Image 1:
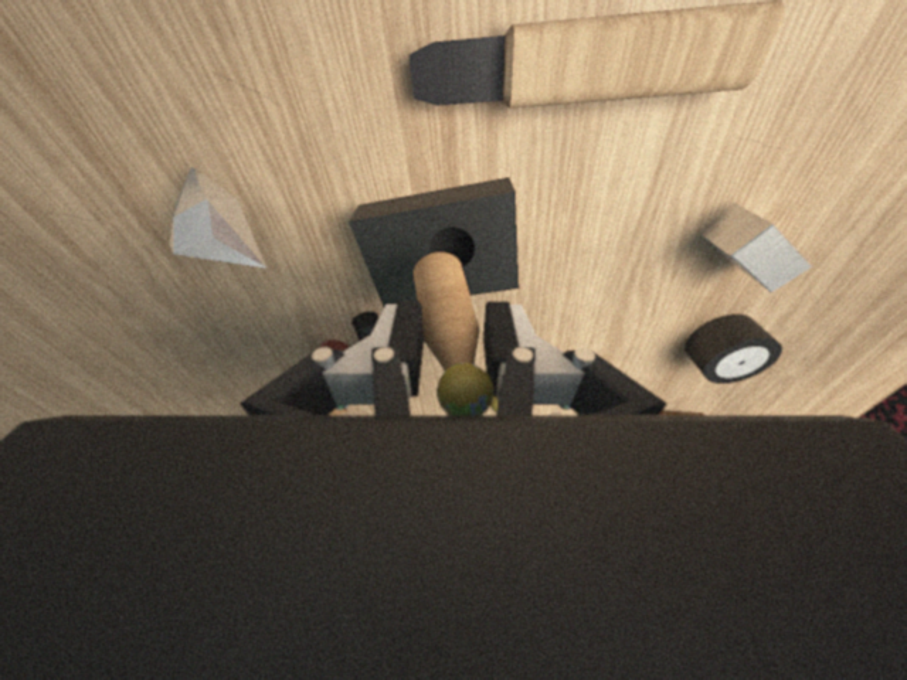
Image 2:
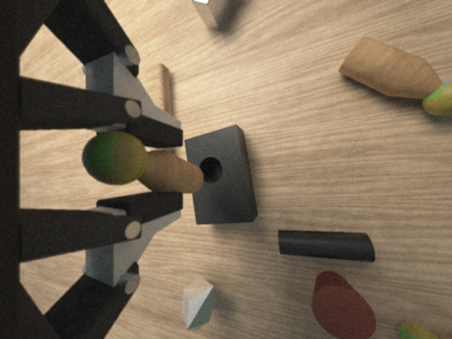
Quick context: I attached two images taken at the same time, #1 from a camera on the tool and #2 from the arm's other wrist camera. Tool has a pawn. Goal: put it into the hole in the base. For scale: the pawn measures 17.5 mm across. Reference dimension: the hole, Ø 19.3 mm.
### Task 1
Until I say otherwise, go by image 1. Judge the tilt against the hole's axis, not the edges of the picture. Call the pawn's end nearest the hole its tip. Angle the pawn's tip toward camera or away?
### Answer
away
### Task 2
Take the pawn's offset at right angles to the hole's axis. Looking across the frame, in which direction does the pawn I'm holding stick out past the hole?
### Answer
To the left.
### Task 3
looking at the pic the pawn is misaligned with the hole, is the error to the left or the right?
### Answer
to the left
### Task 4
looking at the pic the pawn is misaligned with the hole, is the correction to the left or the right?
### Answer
to the right
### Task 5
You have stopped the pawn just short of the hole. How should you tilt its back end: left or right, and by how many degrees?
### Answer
Left, 11°
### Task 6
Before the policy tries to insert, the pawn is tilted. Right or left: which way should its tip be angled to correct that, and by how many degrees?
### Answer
Right, 11 degrees
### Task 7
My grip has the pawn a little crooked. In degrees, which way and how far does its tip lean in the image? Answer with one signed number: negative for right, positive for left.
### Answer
11°
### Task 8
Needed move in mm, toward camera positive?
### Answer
-1.9 mm
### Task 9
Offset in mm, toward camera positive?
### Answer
1.9 mm
